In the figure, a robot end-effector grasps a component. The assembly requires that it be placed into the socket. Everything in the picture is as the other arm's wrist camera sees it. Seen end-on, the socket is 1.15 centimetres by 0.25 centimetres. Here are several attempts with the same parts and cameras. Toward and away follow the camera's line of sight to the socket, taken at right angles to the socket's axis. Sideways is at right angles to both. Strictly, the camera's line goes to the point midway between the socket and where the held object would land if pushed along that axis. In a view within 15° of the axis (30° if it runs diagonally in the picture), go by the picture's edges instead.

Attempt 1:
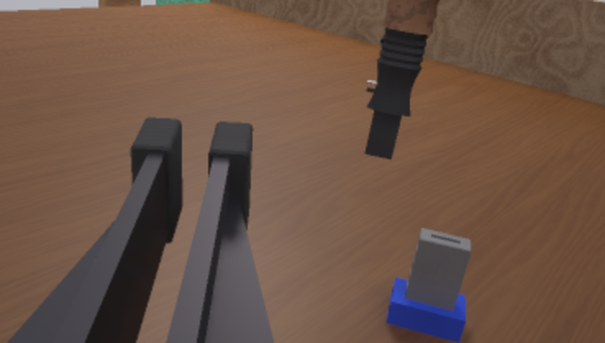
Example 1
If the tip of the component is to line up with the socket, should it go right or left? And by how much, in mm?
Right, 34 mm
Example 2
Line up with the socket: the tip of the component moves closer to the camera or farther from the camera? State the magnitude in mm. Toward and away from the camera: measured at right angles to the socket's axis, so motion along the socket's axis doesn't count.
Closer, 8 mm
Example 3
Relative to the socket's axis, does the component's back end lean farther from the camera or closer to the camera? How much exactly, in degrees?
0°
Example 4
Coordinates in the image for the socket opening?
[446, 239]
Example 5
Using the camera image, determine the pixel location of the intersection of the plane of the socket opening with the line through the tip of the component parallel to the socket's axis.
[366, 210]
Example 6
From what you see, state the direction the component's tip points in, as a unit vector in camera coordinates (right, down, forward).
[-0.14, 0.91, 0.39]

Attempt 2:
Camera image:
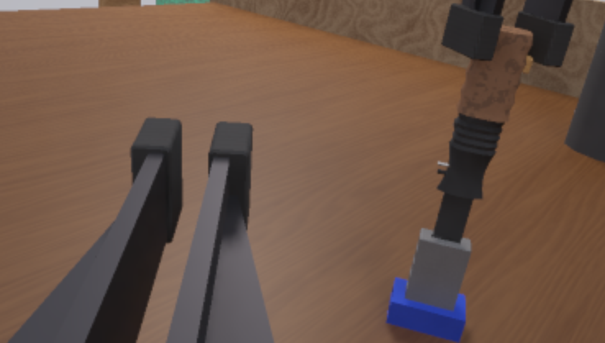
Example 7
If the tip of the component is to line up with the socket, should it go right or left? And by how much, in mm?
0 mm
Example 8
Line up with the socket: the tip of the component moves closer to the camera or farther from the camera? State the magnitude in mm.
0 mm
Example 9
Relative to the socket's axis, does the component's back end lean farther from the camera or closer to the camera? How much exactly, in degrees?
0°
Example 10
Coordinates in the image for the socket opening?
[446, 239]
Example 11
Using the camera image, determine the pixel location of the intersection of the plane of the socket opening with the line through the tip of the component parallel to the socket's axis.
[446, 239]
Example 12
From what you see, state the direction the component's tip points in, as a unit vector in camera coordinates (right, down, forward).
[-0.13, 0.91, 0.39]

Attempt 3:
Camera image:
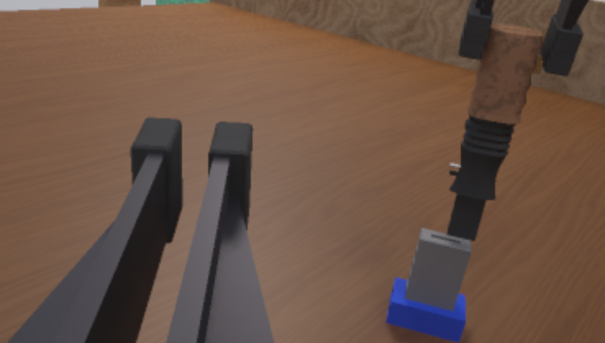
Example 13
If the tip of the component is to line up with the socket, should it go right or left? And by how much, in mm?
Left, 5 mm
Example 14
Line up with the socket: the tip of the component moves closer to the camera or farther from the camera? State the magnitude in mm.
Closer, 2 mm
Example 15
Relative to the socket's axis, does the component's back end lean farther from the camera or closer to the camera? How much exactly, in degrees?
Closer, 2°
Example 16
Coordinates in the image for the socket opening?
[446, 239]
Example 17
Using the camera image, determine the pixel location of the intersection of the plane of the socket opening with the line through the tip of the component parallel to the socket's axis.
[459, 240]
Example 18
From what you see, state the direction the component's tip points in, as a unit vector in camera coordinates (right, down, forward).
[-0.10, 0.90, 0.42]

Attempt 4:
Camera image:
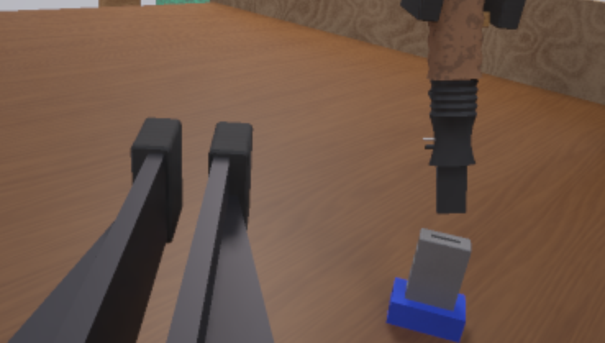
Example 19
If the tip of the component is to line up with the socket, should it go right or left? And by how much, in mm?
Right, 1 mm
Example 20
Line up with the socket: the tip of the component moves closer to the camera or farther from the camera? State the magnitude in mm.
Farther, 4 mm
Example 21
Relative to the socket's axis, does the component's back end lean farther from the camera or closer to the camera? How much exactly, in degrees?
Farther, 5°
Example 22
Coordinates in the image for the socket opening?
[446, 239]
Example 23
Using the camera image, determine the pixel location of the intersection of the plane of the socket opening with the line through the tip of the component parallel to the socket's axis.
[442, 242]
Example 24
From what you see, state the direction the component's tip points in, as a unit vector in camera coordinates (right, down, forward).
[0.05, 0.97, 0.24]

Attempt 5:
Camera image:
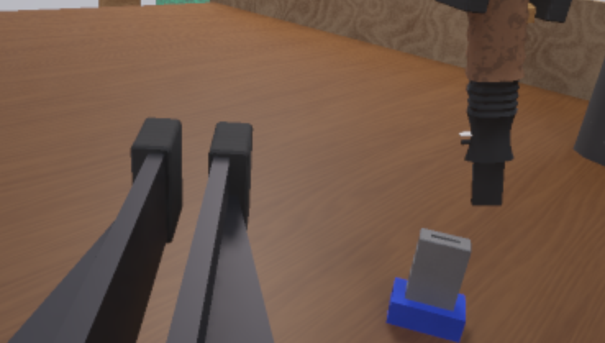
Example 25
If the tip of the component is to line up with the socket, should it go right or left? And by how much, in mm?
Left, 11 mm
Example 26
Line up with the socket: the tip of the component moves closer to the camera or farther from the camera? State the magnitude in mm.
0 mm
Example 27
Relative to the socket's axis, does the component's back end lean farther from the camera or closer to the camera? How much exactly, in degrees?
Closer, 8°
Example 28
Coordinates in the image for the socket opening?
[446, 239]
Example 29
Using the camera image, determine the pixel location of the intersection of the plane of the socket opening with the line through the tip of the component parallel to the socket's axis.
[473, 247]
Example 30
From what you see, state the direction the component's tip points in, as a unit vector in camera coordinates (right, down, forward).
[0.10, 0.89, 0.44]

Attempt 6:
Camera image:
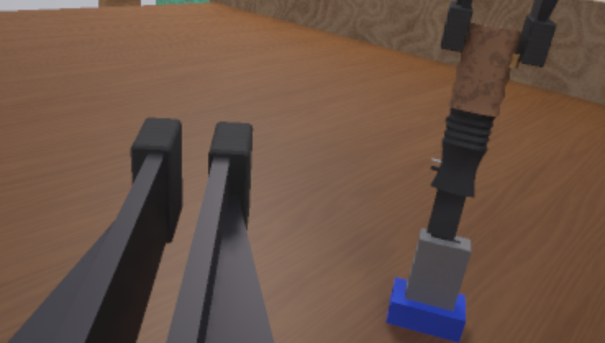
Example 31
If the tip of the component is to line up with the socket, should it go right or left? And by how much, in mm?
Right, 2 mm
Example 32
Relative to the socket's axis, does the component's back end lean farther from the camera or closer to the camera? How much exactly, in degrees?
Farther, 6°
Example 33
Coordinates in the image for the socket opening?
[446, 239]
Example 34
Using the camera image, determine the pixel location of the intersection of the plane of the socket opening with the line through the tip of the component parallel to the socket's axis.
[440, 237]
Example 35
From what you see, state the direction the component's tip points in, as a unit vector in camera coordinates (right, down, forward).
[-0.16, 0.94, 0.29]

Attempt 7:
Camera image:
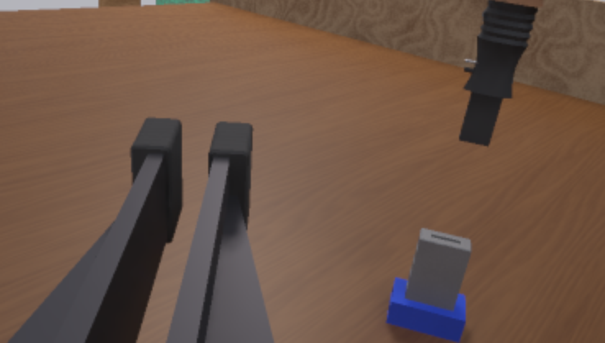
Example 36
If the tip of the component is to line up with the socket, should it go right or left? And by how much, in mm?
0 mm
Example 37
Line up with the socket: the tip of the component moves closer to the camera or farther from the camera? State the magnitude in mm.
0 mm
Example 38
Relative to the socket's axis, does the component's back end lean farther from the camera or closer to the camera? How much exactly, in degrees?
0°
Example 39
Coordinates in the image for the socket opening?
[446, 239]
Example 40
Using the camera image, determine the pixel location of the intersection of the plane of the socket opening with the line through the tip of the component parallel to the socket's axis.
[446, 239]
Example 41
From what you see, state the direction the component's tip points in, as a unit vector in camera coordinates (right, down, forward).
[-0.13, 0.91, 0.39]

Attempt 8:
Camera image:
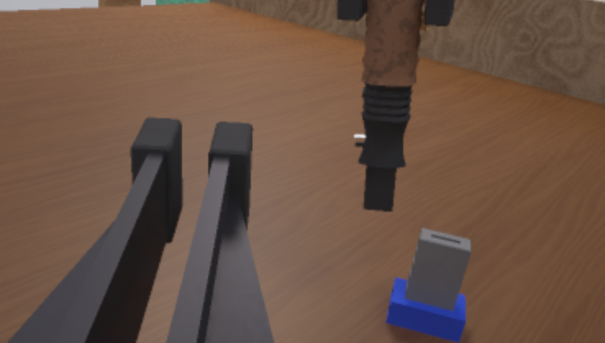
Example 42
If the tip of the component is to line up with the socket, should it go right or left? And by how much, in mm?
Right, 28 mm
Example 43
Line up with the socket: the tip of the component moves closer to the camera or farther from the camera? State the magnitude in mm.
Farther, 15 mm
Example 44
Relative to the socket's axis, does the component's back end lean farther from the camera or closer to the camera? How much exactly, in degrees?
Closer, 5°
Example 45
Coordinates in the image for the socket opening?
[446, 239]
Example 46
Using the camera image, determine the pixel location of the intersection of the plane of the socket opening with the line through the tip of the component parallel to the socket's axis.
[371, 235]
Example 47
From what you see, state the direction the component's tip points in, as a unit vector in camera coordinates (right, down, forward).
[0.01, 0.90, 0.44]
